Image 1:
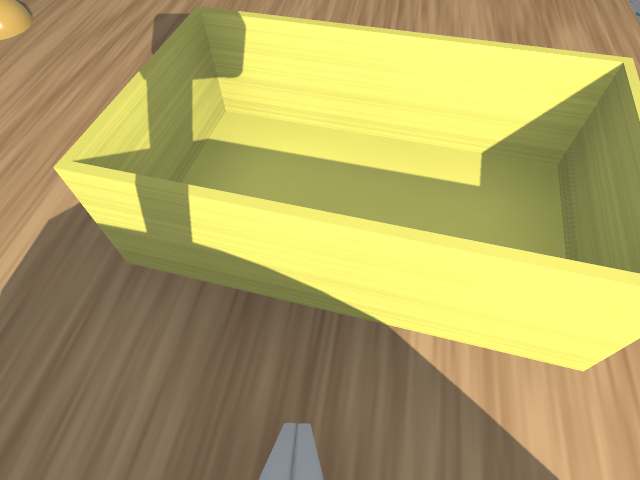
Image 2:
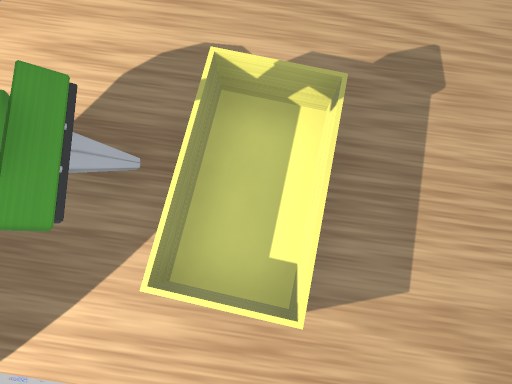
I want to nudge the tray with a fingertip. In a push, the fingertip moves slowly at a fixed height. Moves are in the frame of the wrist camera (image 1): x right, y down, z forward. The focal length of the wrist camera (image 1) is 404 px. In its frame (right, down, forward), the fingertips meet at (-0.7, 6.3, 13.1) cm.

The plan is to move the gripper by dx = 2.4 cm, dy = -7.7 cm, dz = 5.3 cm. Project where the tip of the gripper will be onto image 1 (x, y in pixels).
(357, 209)

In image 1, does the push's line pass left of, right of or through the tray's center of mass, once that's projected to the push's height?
Through it

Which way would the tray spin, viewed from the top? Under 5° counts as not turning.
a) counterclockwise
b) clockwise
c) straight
c
